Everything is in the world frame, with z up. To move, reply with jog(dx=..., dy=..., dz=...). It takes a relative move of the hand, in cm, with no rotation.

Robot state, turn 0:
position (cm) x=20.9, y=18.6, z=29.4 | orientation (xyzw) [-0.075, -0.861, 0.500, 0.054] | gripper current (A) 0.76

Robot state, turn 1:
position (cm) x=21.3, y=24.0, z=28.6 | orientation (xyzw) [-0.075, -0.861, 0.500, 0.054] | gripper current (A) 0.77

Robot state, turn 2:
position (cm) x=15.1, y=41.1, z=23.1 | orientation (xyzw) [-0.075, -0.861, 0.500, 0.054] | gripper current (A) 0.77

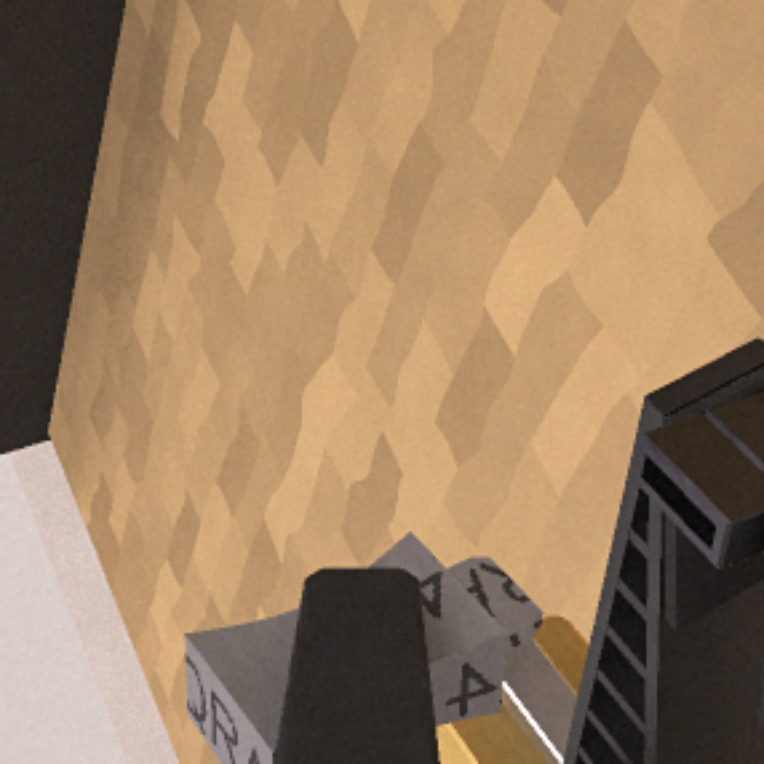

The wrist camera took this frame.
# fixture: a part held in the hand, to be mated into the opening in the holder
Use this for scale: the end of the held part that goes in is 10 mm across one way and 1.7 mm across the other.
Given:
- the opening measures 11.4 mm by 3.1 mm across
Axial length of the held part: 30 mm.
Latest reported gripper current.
0.77 A

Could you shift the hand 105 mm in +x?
jog(dx=10.5, dy=0.0, dz=0.0)
